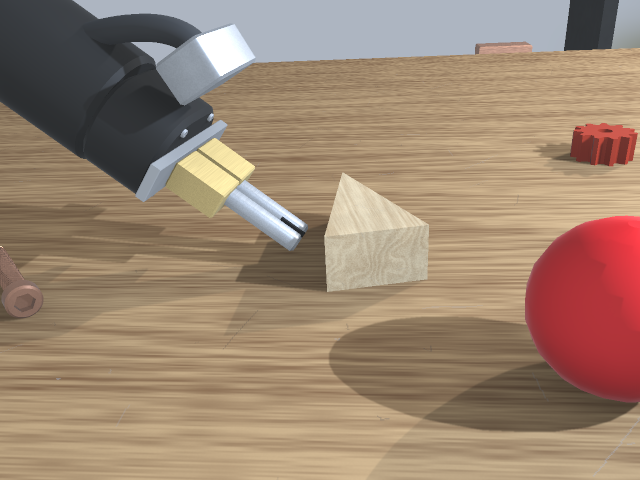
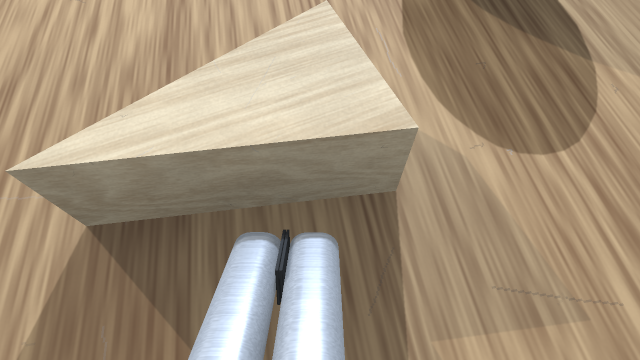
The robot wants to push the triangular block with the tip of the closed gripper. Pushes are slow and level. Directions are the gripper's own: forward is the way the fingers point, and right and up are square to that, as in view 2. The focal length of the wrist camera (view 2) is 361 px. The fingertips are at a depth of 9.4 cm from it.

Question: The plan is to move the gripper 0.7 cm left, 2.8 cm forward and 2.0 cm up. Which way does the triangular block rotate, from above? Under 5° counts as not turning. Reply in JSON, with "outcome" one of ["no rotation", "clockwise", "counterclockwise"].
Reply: {"outcome": "no rotation"}

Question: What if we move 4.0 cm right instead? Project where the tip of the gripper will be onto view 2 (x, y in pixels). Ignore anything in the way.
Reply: (439, 245)

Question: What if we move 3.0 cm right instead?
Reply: (401, 246)
